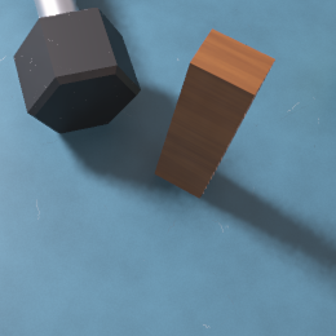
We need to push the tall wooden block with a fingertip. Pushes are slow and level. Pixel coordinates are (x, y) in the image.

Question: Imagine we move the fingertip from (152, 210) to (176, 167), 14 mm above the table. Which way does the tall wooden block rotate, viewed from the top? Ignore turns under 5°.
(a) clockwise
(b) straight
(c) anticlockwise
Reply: a
